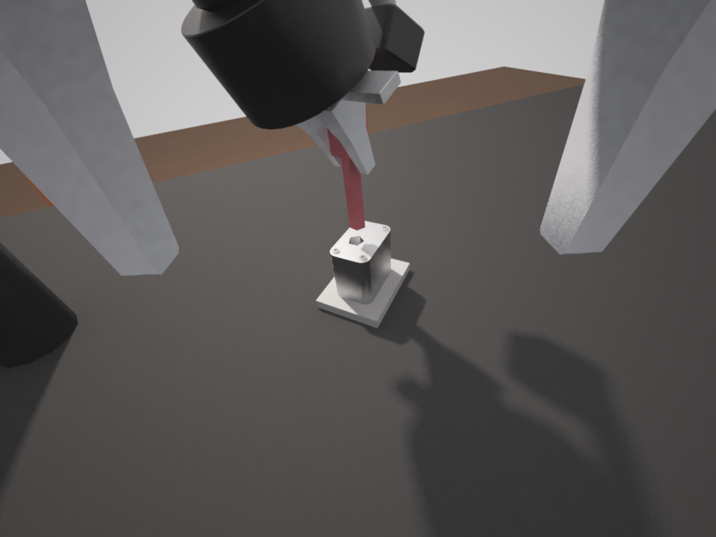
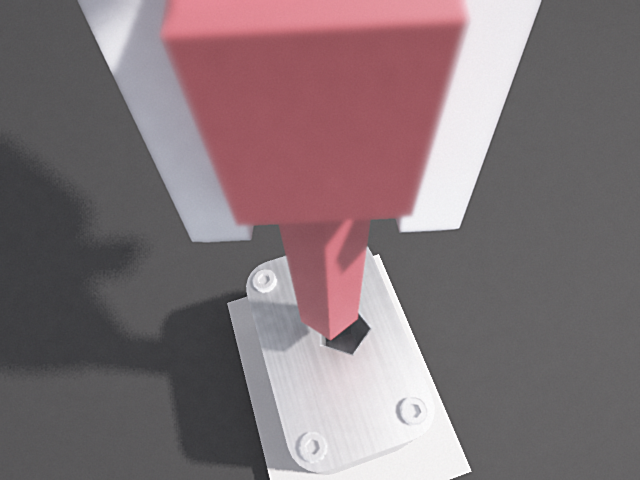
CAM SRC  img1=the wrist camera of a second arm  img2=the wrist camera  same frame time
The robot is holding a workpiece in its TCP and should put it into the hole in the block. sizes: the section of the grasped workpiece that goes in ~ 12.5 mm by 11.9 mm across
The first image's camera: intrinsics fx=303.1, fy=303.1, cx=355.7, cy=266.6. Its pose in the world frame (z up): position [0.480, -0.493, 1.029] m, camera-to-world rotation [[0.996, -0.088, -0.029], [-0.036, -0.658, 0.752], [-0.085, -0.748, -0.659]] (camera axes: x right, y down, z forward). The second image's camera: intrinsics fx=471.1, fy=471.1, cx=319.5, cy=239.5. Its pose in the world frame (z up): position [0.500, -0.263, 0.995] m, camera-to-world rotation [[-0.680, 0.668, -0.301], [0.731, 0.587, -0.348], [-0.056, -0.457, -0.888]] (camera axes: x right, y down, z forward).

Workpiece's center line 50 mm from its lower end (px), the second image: (323, 192)

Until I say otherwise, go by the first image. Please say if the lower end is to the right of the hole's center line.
Yes

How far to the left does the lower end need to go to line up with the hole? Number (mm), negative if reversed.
3
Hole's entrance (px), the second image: (343, 328)
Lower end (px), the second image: (328, 311)
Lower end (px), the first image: (357, 226)
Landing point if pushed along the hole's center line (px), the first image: (359, 241)
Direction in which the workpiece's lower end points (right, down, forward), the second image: [0.03, 0.45, 0.89]

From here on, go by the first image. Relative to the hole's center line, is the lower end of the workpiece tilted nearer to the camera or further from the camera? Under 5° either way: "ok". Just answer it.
ok
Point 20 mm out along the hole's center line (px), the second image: (342, 301)
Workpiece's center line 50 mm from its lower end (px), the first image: (351, 165)
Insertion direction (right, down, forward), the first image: [0.09, 0.75, 0.66]
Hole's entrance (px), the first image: (356, 240)

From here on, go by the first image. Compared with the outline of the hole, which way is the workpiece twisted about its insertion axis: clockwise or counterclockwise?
It's twisted clockwise.

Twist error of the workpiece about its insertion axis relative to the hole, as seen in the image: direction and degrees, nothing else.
clockwise 16°

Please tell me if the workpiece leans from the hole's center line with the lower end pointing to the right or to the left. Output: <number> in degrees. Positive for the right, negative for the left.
0
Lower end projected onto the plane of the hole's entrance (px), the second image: (331, 331)

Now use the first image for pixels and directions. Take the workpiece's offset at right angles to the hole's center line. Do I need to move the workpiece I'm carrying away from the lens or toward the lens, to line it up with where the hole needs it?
I need to move it away from the lens.

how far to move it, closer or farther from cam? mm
farther, 2 mm

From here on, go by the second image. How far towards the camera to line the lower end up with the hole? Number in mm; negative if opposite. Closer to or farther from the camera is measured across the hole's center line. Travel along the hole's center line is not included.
0
